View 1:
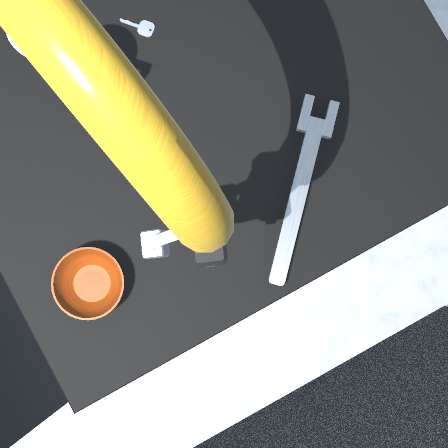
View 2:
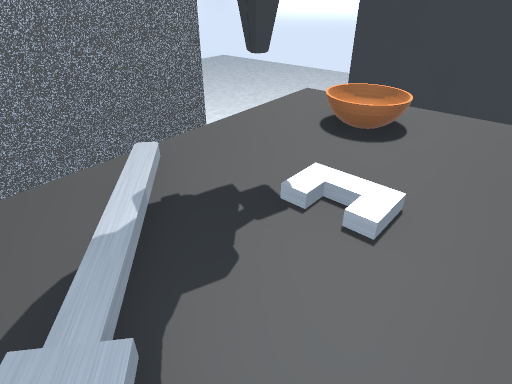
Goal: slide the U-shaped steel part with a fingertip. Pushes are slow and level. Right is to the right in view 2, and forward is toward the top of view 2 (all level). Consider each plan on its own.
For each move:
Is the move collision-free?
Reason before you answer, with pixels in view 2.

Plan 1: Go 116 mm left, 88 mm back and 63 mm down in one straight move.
Path of the gripper's tip: (257, 52) to (95, 165)
Height above the table: 105 mm to 43 mm
Nothing is in the way.
Answer: Yes

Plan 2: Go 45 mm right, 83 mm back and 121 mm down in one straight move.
Path of the gripper's tip: (257, 52) to (312, 227)
Height above the table: 105 mm to -16 mm
After 116 mm, a finger hits the U-shaped steel part at (292, 184).
Answer: No
